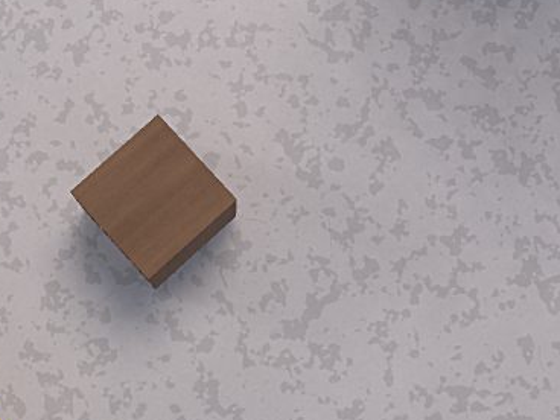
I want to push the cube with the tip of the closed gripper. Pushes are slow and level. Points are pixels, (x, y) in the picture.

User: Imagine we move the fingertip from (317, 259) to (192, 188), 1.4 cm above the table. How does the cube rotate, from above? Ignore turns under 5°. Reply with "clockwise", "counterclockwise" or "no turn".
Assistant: counterclockwise

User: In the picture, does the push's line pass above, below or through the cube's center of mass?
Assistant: Above it

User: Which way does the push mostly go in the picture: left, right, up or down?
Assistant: left
